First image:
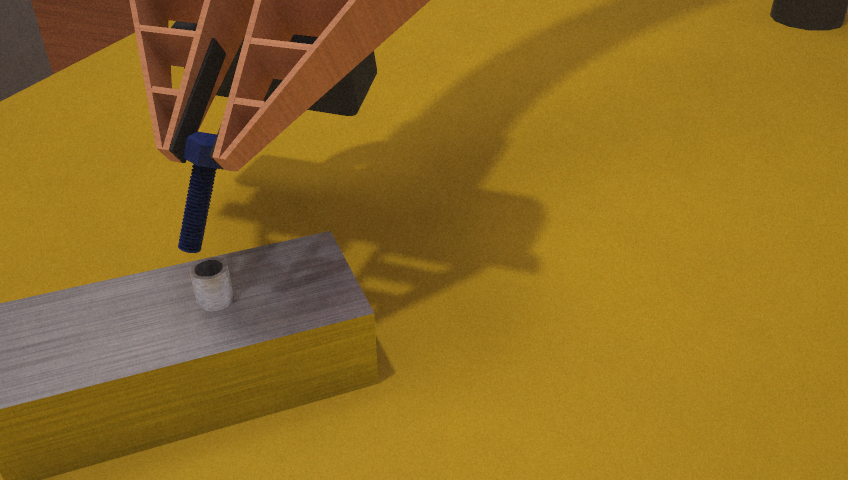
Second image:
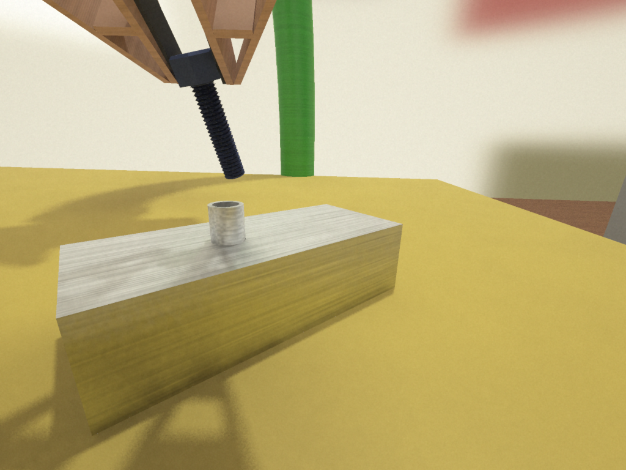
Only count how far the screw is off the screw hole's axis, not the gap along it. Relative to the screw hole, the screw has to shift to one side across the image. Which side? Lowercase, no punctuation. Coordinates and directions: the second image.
left

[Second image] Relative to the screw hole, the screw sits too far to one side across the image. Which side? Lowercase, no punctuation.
right

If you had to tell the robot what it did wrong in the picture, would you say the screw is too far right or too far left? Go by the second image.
I'd say it's too far right.

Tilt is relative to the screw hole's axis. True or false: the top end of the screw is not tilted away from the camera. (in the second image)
True

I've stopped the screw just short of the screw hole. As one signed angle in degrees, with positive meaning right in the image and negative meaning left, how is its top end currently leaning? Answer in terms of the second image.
-15.6°

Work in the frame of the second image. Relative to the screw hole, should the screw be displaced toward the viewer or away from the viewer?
Toward the viewer

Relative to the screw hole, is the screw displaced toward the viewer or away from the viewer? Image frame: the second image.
Away from the viewer

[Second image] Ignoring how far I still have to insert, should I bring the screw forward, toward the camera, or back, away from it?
I should bring it forward.
